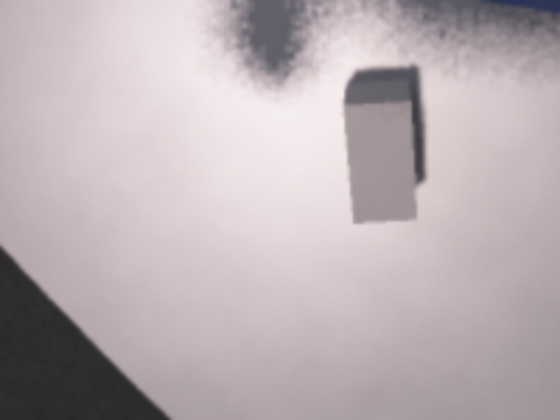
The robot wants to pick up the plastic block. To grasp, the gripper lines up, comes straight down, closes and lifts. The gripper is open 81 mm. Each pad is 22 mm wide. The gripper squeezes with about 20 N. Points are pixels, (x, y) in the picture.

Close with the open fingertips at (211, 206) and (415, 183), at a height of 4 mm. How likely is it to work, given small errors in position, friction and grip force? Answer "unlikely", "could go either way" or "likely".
could go either way
